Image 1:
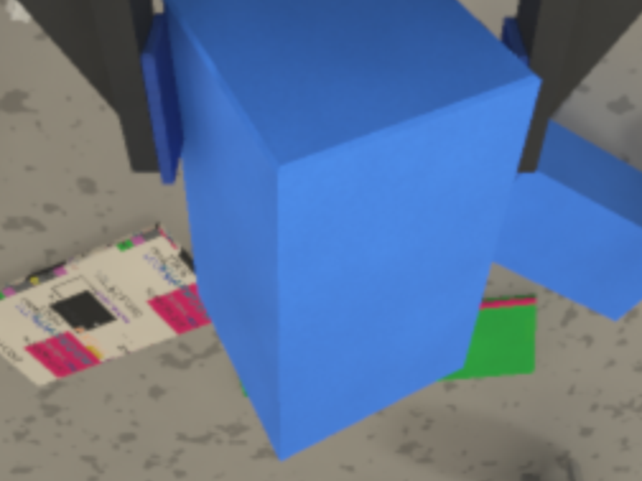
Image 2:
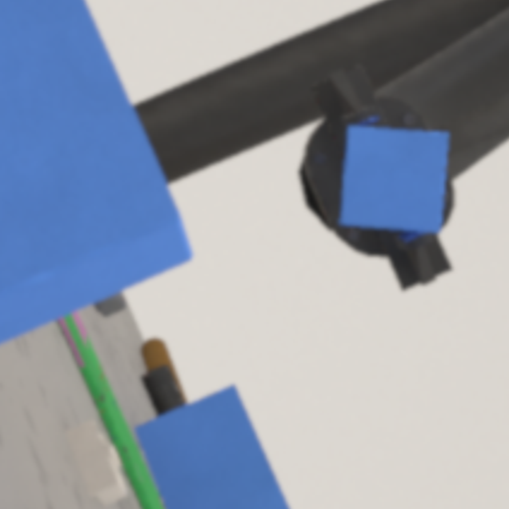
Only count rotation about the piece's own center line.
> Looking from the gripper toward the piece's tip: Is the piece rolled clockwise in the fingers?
No
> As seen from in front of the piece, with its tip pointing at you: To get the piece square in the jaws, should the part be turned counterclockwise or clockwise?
Counterclockwise
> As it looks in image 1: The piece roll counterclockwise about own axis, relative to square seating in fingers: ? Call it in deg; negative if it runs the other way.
28
